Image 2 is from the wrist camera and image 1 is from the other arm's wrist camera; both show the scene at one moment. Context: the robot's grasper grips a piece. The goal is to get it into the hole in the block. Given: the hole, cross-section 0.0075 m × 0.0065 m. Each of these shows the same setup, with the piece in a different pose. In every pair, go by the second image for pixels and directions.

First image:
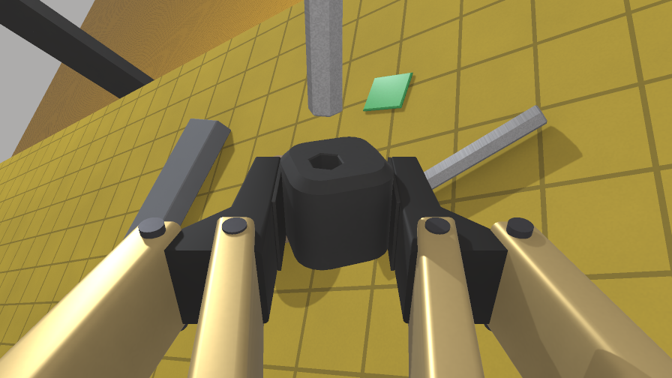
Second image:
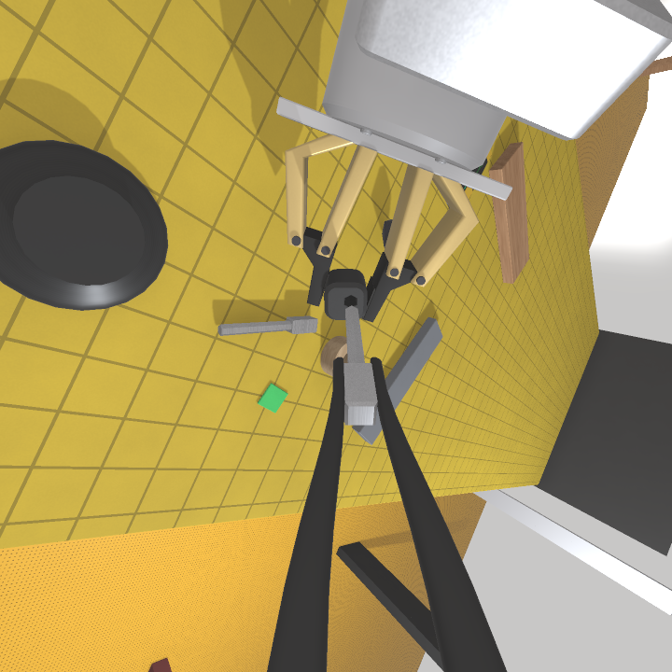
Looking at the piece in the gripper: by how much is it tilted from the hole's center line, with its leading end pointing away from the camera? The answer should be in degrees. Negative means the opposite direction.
0
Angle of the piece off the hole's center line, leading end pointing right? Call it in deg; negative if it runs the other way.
0
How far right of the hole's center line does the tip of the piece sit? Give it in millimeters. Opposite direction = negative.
0
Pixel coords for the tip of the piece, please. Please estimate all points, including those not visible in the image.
(351, 311)
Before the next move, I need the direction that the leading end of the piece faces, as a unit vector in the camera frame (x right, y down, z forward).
[0.00, -0.52, 0.85]

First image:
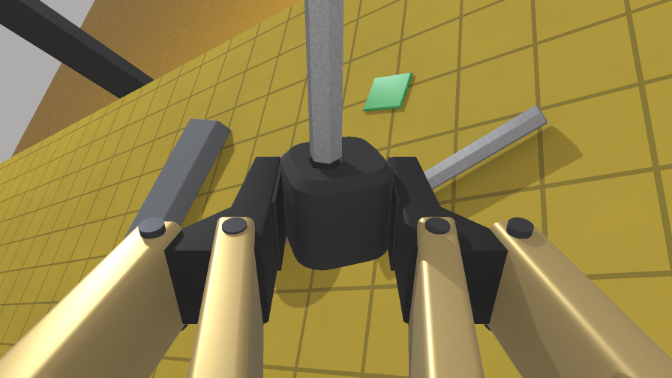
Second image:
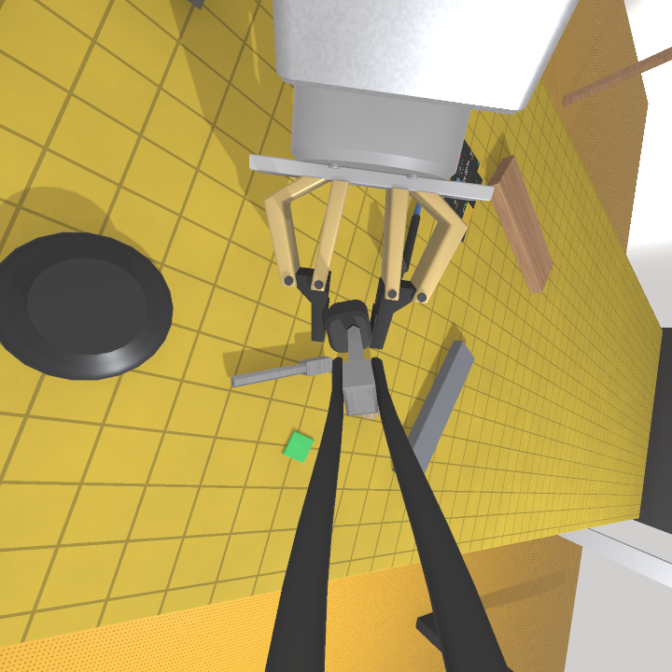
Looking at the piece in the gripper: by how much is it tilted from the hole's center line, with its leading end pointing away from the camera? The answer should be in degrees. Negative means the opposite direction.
+5
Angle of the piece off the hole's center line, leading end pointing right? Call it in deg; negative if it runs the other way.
-1
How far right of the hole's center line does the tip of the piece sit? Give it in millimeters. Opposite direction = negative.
0
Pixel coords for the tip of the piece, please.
(353, 331)
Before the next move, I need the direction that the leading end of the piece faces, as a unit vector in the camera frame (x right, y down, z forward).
[0.02, -0.31, 0.95]
